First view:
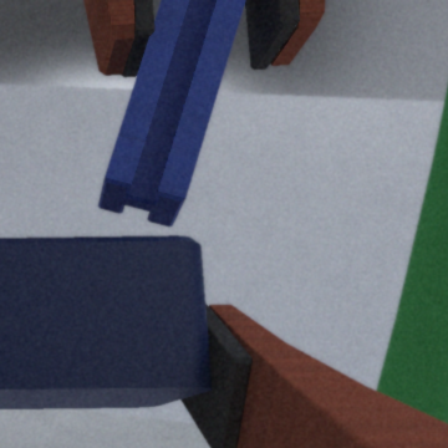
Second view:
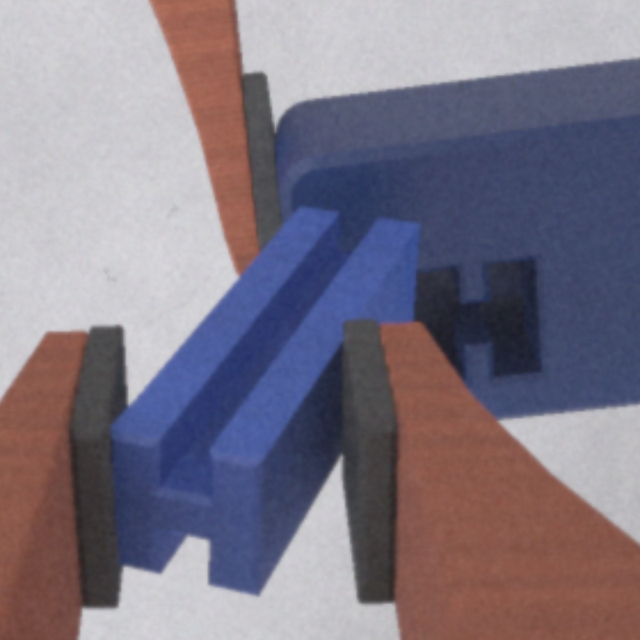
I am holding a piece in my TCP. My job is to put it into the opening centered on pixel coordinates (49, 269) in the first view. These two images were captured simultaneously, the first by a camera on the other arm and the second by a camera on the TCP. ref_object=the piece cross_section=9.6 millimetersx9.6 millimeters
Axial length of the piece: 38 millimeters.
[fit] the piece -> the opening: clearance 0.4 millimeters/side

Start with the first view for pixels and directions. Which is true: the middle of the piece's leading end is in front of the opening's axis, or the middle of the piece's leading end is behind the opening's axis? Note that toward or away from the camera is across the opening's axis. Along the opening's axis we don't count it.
In front
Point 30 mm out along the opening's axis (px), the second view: (538,501)
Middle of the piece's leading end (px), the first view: (138,205)
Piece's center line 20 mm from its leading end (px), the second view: (278,381)
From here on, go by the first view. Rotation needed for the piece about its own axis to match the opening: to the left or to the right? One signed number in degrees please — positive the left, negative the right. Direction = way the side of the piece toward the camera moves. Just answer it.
-9
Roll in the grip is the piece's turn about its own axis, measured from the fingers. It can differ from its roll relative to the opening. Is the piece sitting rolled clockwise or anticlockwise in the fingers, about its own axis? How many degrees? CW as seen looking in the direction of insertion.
Clockwise, 2°
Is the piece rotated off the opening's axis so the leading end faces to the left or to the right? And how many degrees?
Left, 19°
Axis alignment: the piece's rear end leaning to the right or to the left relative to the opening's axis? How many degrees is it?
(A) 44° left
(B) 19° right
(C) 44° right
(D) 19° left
B
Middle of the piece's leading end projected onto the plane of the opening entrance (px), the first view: (141,251)
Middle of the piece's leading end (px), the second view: (357,269)
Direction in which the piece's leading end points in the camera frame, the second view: [0.36, -0.44, 0.82]
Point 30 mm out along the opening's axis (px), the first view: (39,56)
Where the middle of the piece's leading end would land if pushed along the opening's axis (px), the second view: (352,244)
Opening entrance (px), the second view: (477,325)
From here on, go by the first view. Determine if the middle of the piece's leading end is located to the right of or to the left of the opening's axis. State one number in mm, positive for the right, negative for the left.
+11.4
